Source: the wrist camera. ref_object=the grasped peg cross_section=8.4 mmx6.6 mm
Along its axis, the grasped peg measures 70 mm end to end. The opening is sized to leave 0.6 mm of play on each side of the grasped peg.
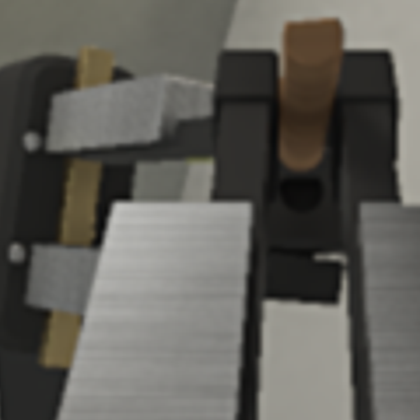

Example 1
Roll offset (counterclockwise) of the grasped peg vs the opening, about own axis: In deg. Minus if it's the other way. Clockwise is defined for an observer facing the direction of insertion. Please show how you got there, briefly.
Across its tip, its midline runs from (281, 151) to (320, 147)
Matched to the opening, that would run from (281, 148) to (320, 150)
So it's rolled about 9° counterclockwise
Answer: 9
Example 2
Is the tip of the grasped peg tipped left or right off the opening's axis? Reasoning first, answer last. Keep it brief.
Tip at (300, 149)
50 mm back along its center line: (309, 76)
If it were straight, that would be at (299, 87)
The difference has a component of 9.8 px right
At about 6.7 px/mm, that's 9.8 / 6.7 = 1.5 mm
Its rear end leans asin(1.5 / 50) = 2° that way, so its tip points left
Answer: Left
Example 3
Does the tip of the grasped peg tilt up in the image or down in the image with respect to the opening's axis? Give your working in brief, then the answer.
Tip at (300, 149)
50 mm back along its center line: (309, 76)
If it were straight, that would be at (299, 87)
The difference has a component of 11.0 px up in the image
At about 6.51 px/mm, that's 11.0 / 6.51 = 1.7 mm
Its rear end leans asin(1.7 / 50) = 2° that way, so its tip points down in the image
Answer: Down
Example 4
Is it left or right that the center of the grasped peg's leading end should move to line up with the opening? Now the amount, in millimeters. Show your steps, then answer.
Tip at (300, 149), opening at (301, 190)
Gap along the axis ≈ 27.9 mm
Pushed straight in, it lands at (301, 172)
Its miss has a component of 0.4 px left
Scale that way ≈ 4.67 px/mm
Offset = 0.4 / 4.67 = 0.1 mm
Answer: 0.1 mm right
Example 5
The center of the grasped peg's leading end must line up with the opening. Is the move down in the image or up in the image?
Down
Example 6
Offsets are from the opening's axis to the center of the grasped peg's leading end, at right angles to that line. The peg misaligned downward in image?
No
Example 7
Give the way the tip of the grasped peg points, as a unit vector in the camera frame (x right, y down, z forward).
[0.00, 0.30, 0.95]
